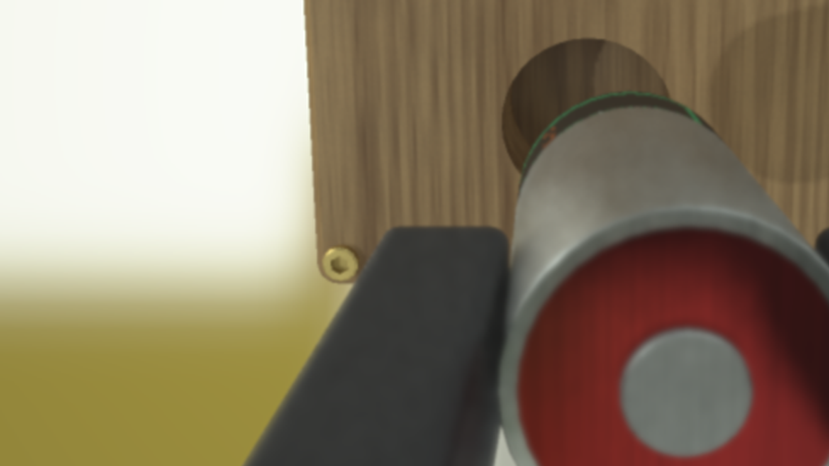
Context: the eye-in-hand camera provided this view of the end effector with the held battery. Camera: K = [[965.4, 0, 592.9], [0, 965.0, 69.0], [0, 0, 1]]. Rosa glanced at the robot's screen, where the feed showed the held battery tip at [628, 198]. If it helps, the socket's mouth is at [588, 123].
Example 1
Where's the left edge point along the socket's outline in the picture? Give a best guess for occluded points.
[501, 123]

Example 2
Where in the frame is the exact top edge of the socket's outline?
[588, 38]

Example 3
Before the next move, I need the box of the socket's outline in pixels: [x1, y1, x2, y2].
[502, 38, 674, 205]

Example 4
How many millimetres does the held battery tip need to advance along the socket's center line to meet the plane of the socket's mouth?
Can't tell exactly when looking along the axis: roughly 29 to 49 mm. A look from the side would help.

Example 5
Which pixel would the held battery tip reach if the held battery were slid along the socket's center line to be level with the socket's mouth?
[620, 130]

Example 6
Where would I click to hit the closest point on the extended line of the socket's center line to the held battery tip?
[586, 189]

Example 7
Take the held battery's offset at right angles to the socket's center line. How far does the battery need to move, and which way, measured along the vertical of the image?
1.4 mm toward the top

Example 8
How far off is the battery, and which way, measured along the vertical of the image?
1.4 mm toward the bottom

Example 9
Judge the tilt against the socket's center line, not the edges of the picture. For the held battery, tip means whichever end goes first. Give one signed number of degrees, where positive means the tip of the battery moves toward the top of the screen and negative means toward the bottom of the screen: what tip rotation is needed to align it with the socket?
2.2

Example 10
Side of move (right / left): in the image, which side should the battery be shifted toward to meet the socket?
Left

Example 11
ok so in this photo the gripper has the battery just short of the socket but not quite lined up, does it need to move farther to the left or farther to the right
farther to the left

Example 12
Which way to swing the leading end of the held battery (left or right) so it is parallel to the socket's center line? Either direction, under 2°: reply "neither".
right

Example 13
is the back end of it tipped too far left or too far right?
right

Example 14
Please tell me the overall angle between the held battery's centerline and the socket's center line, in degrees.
3.4°
